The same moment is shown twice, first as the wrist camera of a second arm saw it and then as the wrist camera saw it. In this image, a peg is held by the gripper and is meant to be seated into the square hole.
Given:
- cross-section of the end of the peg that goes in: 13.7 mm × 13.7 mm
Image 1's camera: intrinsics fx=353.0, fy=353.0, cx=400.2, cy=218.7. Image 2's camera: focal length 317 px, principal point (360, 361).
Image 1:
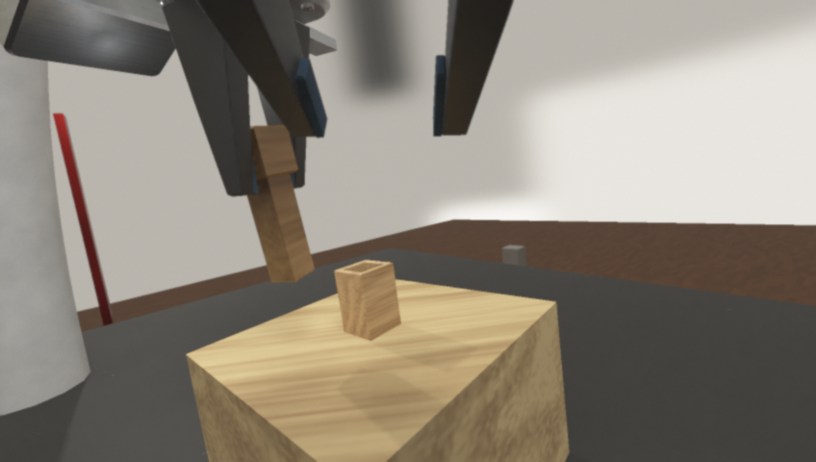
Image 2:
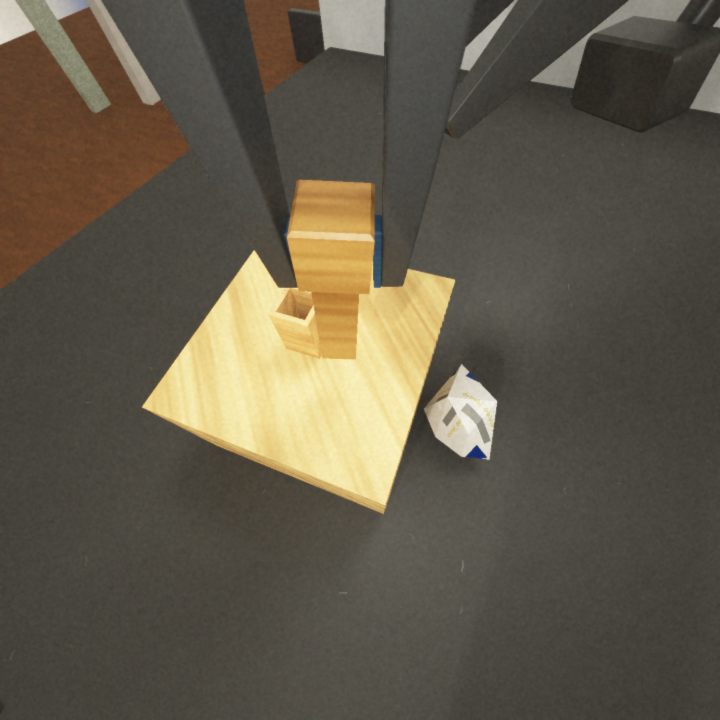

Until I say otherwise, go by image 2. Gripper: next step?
Tilt the peg's upper end 5° to the left and 3° away from the viewer, pivoting on its bottom. Turn it 19° clockwise, as seen from its upper end. Shift the peg 12.4 mm to the left and 29.7 mm away from the viewer. Then guide it straight in.
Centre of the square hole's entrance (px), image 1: (363, 266)
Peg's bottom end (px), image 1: (293, 276)
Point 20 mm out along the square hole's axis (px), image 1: (357, 225)
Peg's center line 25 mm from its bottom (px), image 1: (279, 223)
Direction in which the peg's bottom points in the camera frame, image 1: [0.20, 0.96, 0.19]
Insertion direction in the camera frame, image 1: [0.13, 0.98, 0.11]
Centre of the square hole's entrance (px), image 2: (297, 302)
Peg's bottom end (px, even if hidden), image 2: (339, 345)
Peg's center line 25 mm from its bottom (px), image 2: (338, 309)
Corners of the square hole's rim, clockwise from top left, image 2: (290, 287), (318, 294), (304, 319), (275, 311)
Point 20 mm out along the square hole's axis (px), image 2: (285, 271)
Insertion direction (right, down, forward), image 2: [0.06, 0.47, 0.88]
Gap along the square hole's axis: 1.9 mm
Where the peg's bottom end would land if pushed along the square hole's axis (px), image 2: (340, 347)
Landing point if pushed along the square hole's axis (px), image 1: (294, 280)
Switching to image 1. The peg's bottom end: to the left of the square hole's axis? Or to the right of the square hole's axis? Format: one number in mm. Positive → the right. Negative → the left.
-32.1
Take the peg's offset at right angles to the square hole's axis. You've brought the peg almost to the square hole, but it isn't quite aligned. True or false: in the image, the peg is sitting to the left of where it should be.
True
